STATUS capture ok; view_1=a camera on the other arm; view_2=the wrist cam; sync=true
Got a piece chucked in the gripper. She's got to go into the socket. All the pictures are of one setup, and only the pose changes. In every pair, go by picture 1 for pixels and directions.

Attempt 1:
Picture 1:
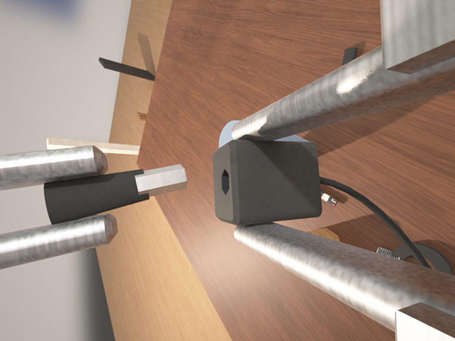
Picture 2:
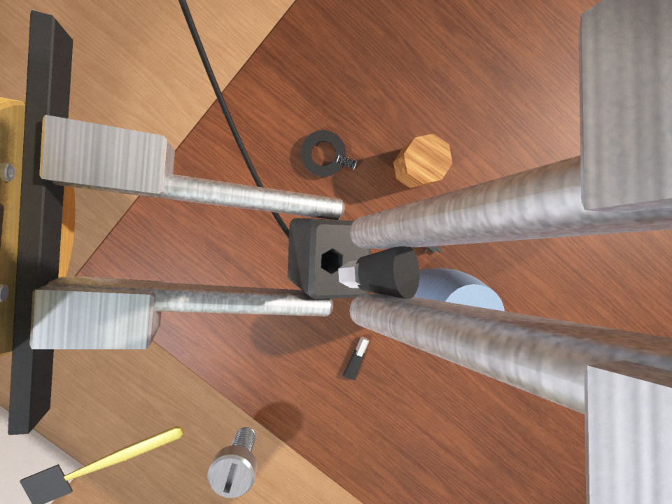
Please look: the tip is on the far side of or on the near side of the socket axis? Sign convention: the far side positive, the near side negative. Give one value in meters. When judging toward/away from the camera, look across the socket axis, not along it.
0.0009
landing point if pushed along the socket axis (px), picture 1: [224, 175]

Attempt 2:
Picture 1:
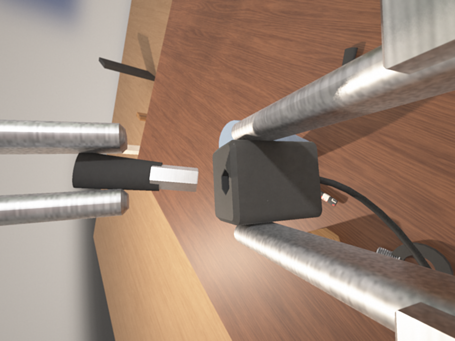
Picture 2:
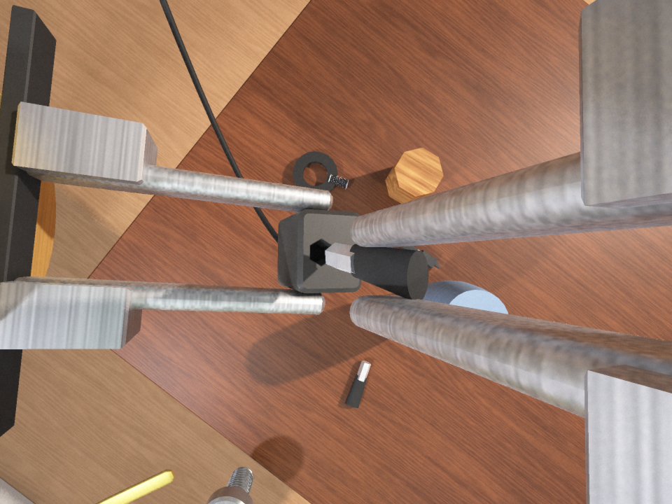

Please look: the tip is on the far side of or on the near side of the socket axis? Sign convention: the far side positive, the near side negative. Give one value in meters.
0.0015
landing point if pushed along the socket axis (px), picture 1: [223, 179]

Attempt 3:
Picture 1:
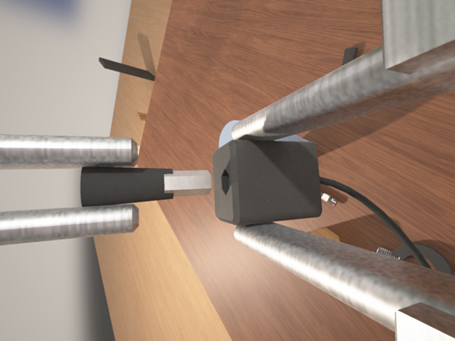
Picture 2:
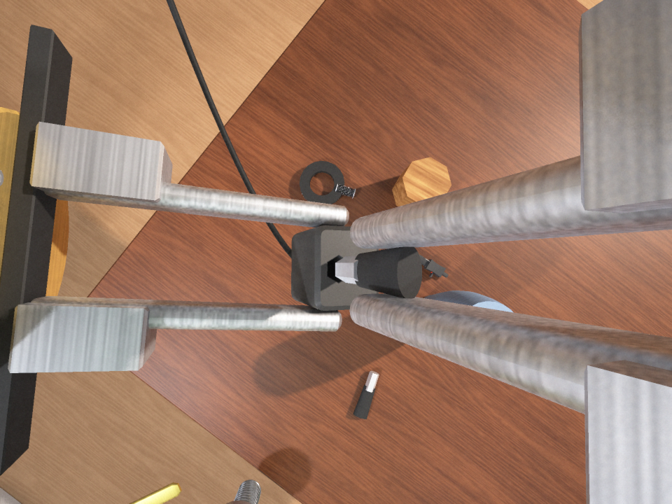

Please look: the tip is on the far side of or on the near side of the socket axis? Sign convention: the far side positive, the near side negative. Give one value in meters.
0.0000
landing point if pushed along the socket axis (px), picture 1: [225, 181]
